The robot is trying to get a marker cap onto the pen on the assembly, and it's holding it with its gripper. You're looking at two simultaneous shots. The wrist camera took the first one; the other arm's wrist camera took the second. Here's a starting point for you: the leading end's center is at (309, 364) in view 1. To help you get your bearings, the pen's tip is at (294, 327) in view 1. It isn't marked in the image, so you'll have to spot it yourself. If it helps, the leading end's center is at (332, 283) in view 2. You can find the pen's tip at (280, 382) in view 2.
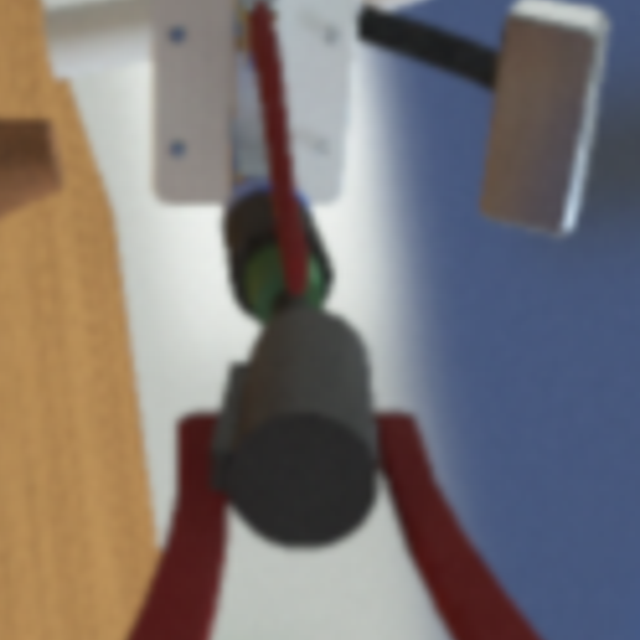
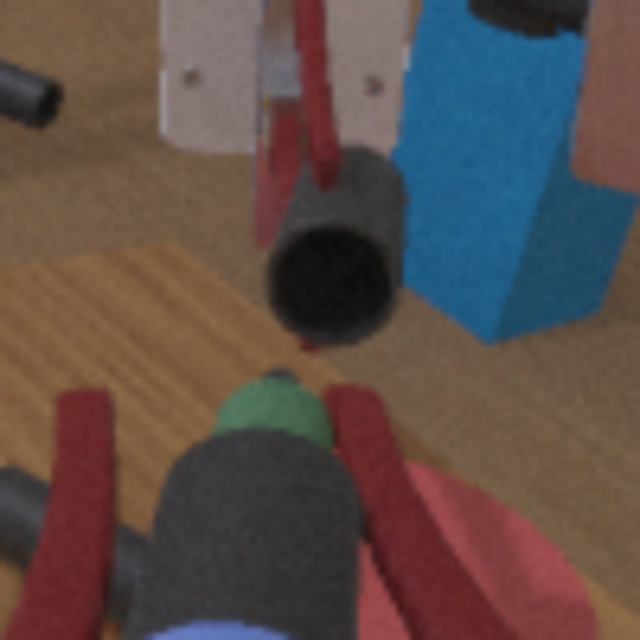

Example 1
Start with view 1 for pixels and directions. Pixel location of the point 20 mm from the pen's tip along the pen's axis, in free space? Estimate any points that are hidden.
(306, 372)
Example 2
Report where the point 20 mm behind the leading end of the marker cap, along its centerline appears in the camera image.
(306, 415)
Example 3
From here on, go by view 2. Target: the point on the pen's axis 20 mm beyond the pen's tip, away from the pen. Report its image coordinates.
(291, 304)
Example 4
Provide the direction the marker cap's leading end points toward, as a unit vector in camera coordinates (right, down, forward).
[-0.24, 0.31, -0.92]
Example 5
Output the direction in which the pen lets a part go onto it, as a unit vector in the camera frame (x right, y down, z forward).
[-0.20, 0.43, -0.88]
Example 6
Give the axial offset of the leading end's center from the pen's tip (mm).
28.4
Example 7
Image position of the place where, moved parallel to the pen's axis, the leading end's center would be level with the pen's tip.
(322, 391)
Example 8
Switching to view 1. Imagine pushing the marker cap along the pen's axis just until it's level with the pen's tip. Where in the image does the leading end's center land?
(291, 301)
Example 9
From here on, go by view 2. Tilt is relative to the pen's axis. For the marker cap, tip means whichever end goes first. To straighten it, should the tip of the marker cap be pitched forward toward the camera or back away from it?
The tip should be pitched back away from the camera.
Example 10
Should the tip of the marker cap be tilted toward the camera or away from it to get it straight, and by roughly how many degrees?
Away from the camera, 7°
